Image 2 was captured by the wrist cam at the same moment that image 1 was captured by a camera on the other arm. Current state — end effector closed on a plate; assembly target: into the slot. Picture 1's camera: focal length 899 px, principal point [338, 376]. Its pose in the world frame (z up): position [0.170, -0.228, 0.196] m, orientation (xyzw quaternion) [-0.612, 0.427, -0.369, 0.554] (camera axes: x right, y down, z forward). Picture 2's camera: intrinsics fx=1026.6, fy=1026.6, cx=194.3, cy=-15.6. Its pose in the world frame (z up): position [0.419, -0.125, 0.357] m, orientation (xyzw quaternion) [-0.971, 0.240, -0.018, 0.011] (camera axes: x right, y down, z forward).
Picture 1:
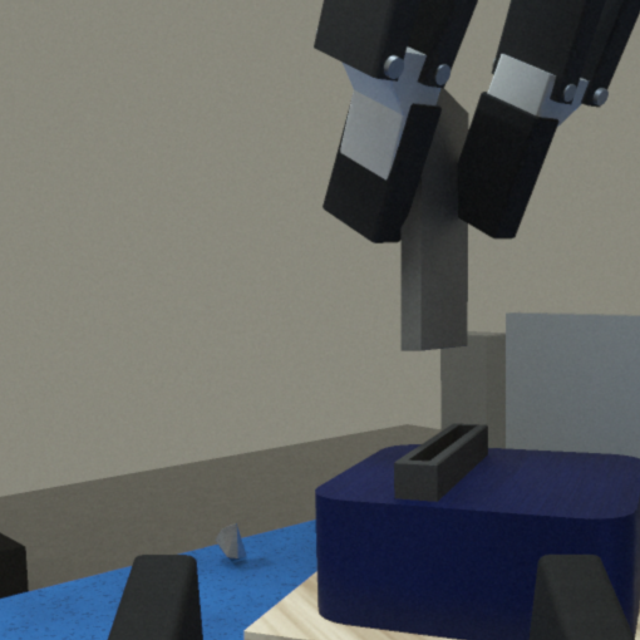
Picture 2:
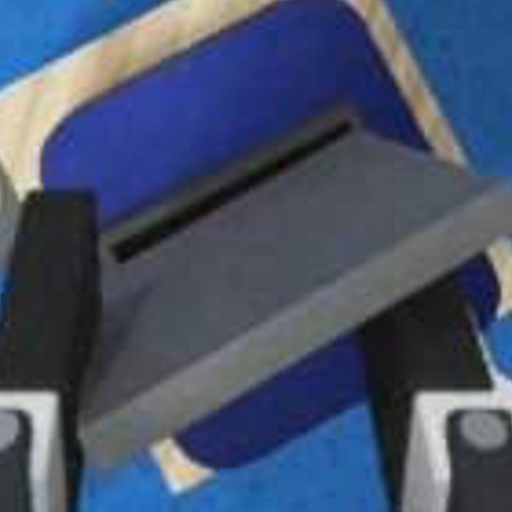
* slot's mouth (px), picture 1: [445, 441]
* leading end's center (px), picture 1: [437, 348]
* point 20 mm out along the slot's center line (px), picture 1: [445, 371]
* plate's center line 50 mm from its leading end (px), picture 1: [438, 167]
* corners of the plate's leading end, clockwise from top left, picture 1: [400, 350], [450, 345], [467, 346], [420, 350]
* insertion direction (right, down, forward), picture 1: [0.02, 0.99, 0.11]
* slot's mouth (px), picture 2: [235, 195]
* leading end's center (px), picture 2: [232, 218]
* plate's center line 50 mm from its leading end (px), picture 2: [278, 282]
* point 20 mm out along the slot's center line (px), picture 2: [242, 214]
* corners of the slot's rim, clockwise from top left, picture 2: [108, 247], [347, 119], [360, 144], [121, 272]
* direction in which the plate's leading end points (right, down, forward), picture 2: [-0.08, 0.06, 0.99]
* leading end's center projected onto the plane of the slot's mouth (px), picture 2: [223, 192]
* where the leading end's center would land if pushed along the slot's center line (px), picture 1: [438, 442]
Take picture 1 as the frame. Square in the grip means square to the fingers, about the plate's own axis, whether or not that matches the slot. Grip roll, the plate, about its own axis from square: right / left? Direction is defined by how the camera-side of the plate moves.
right
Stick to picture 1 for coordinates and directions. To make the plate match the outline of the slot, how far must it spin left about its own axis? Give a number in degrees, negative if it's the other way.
+1
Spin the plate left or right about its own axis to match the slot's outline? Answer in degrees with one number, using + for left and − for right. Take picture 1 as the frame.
+1
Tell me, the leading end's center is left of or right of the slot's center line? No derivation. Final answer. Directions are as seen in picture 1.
left
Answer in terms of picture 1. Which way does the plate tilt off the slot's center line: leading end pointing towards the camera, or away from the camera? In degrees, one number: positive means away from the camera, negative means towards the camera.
-3
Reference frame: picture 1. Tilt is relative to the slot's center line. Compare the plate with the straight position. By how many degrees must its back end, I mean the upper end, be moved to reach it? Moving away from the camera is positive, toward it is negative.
-3°
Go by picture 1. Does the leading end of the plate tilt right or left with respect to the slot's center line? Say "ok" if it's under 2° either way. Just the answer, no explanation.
ok
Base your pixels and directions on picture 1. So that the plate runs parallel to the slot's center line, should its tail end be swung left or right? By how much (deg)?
left, 1°
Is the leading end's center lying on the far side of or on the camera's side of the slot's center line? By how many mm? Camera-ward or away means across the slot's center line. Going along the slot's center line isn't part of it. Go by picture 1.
camera's side, 1.2 mm
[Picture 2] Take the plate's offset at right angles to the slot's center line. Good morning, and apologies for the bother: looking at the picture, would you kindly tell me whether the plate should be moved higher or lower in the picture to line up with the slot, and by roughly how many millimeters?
Lower, by 0.7 mm
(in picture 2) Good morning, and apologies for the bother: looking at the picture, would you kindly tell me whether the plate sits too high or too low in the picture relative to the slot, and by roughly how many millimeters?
Too high, by 0.7 mm
